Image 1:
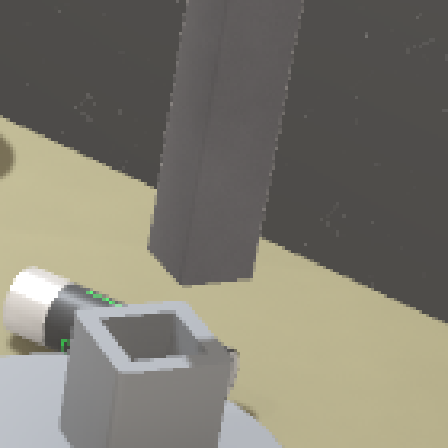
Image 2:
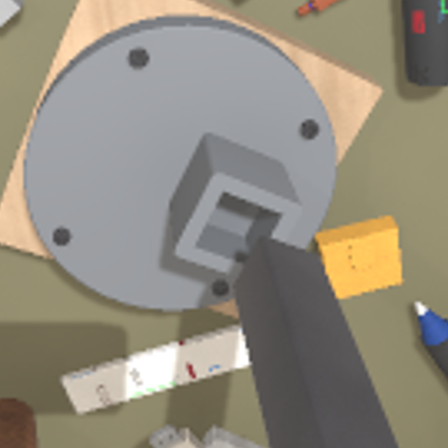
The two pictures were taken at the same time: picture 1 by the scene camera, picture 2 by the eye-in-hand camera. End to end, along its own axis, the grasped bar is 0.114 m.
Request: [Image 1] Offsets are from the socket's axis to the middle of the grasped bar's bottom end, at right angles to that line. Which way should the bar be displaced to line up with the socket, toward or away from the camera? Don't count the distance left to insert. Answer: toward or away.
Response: toward

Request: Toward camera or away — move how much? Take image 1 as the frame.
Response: 4.6 mm toward the camera.

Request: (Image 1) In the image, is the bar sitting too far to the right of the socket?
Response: Yes

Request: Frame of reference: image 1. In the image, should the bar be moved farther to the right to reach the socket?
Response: No
